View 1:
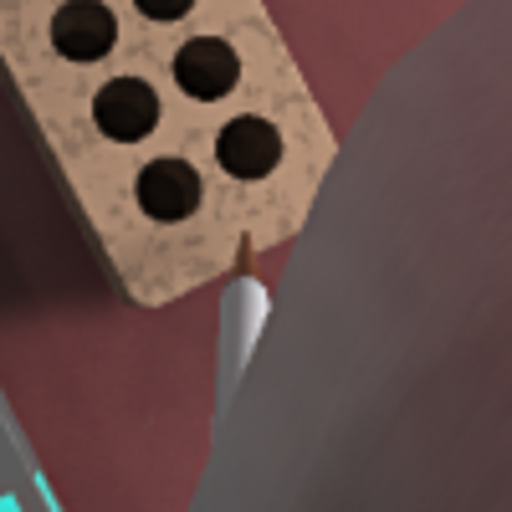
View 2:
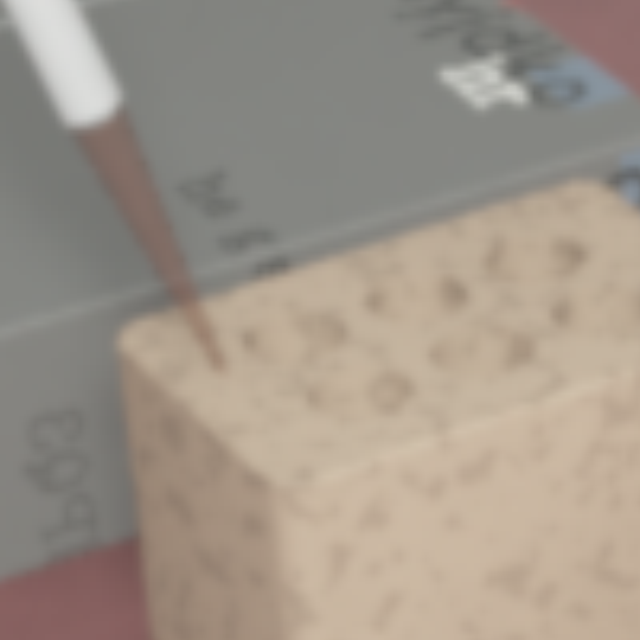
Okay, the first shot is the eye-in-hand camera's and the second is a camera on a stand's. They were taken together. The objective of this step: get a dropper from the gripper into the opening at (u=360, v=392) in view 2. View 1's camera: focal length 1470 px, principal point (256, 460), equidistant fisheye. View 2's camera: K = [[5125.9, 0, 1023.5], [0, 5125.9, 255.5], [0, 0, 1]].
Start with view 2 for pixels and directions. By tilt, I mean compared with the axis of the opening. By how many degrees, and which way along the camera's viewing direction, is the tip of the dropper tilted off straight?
9° toward the camera
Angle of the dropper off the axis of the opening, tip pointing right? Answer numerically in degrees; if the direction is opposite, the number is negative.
19
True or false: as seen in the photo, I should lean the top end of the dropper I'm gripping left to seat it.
False
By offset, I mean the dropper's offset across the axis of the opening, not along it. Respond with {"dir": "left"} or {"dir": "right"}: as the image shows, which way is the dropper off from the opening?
{"dir": "left"}
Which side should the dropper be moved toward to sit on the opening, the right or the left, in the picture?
right
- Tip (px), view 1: (245, 232)
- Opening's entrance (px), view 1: (249, 147)
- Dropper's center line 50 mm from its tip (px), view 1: (243, 349)
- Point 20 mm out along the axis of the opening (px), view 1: (267, 134)
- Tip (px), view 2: (223, 372)
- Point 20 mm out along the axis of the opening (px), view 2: (344, 222)
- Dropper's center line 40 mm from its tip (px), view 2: (54, 33)
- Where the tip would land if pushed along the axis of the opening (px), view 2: (226, 398)
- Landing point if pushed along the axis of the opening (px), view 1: (243, 233)
